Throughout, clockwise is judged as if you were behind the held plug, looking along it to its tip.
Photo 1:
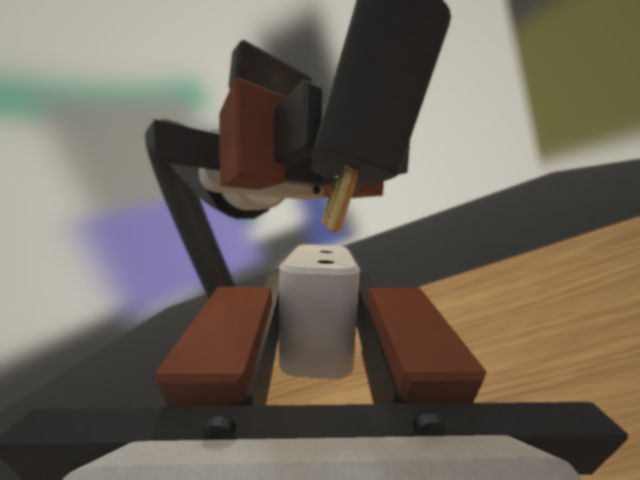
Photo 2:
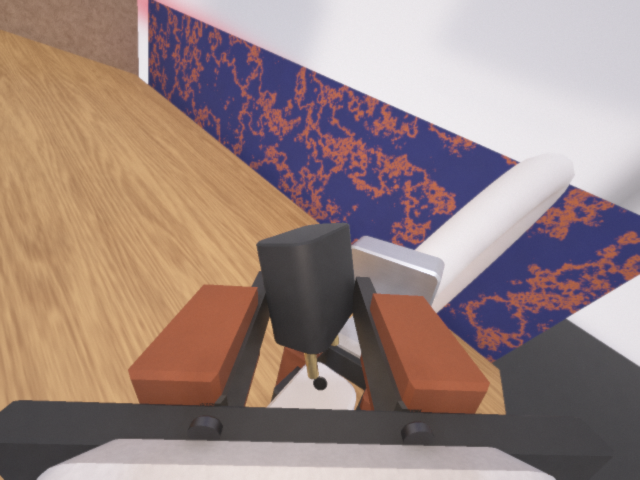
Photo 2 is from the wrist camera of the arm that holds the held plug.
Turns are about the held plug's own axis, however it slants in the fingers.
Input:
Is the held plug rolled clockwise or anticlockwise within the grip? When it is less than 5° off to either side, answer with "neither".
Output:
clockwise
